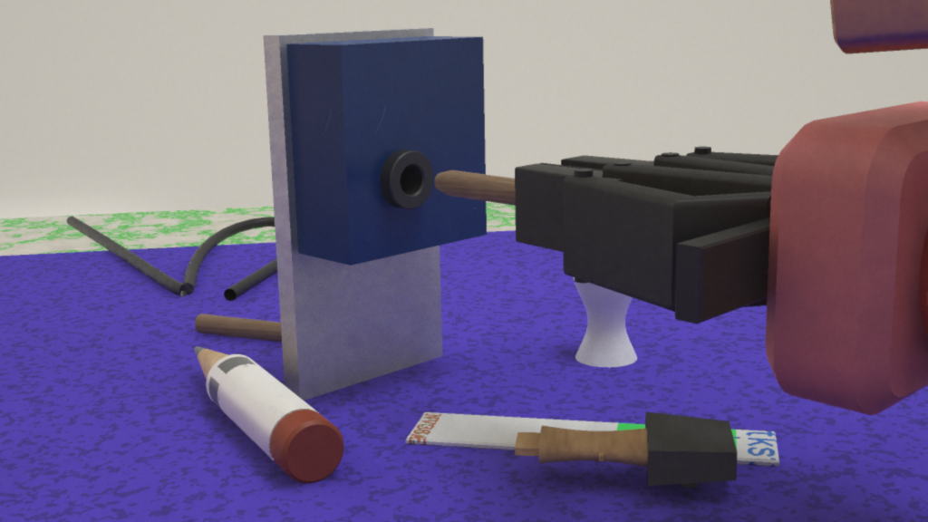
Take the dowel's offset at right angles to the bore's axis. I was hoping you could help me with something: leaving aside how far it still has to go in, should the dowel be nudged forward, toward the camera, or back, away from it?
back
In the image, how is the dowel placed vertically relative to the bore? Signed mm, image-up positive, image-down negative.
+0.9 mm
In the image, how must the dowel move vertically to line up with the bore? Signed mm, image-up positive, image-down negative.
-0.9 mm
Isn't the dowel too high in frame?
Yes
